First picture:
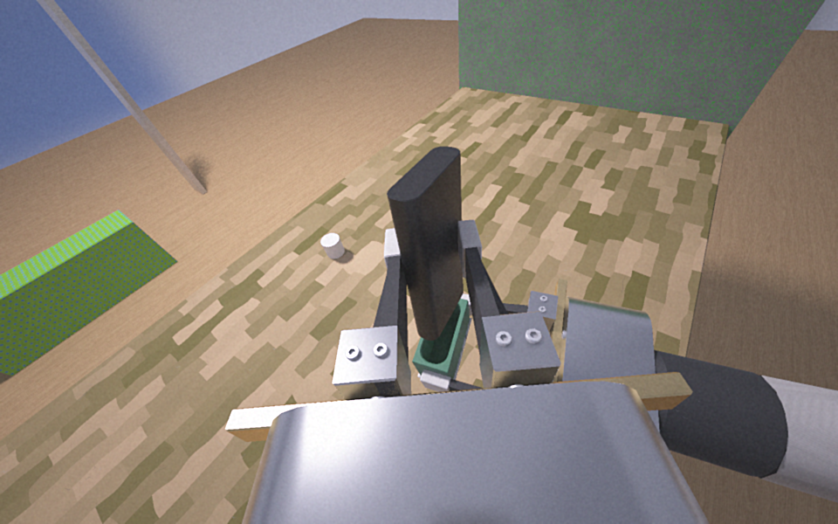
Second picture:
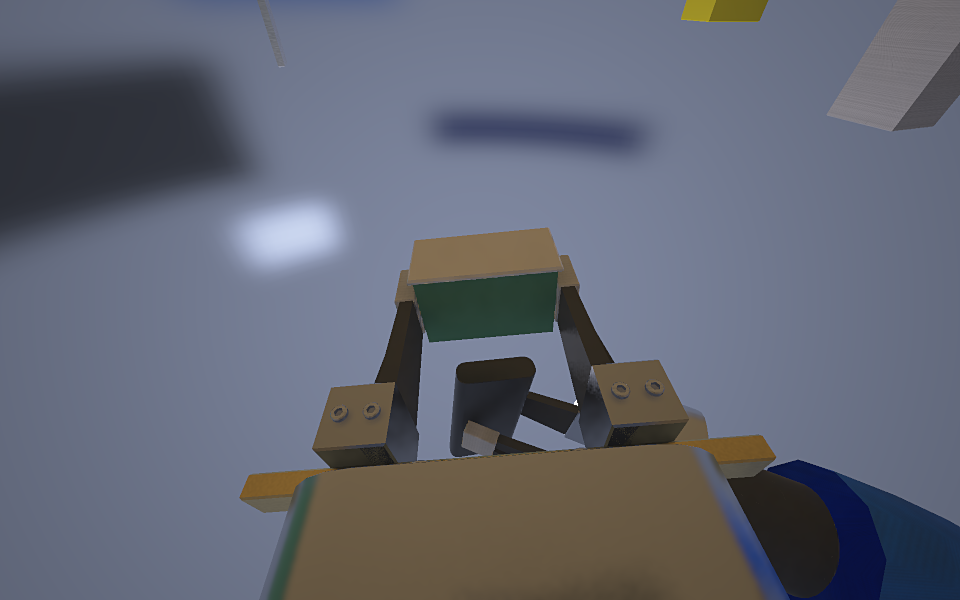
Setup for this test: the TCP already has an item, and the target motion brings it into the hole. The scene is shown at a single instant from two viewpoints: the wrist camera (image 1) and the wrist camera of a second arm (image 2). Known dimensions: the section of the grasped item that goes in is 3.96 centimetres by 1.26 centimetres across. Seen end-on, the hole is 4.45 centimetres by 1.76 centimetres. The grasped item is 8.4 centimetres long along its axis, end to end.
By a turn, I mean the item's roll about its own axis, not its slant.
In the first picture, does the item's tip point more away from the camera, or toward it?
Away
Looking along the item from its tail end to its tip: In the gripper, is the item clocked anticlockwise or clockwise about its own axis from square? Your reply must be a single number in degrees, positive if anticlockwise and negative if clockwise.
-32
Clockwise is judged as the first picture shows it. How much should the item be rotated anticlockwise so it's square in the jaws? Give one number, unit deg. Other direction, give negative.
32
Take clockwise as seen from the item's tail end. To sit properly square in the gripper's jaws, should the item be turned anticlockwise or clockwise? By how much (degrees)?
32 deg anticlockwise
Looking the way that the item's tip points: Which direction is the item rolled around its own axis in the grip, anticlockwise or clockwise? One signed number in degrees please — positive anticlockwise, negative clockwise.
-32
